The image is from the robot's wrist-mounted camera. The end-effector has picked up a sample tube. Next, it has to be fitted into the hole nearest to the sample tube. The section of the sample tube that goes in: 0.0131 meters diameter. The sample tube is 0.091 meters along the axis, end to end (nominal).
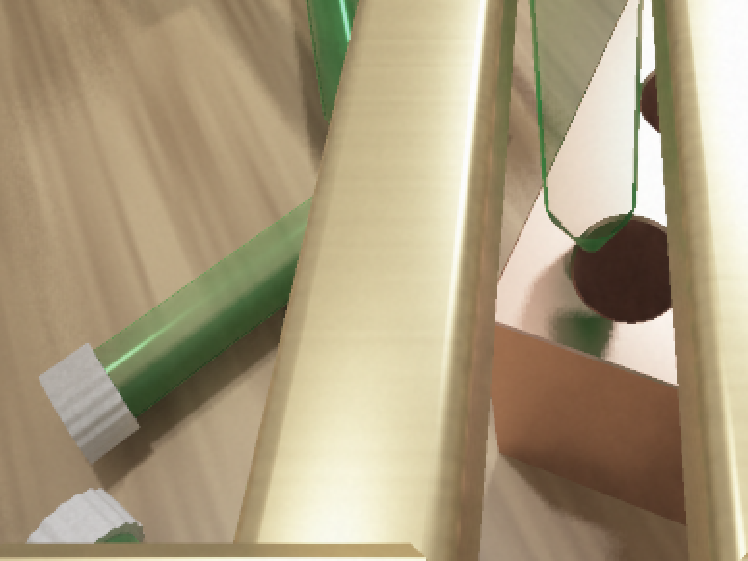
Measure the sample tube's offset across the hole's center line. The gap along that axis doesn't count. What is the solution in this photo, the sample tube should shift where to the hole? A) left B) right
B
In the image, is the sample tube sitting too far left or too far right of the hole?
Left
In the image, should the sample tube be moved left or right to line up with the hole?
Right
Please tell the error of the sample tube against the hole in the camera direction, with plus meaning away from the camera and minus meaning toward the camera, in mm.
+4 mm
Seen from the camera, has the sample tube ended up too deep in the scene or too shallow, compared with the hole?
Too deep
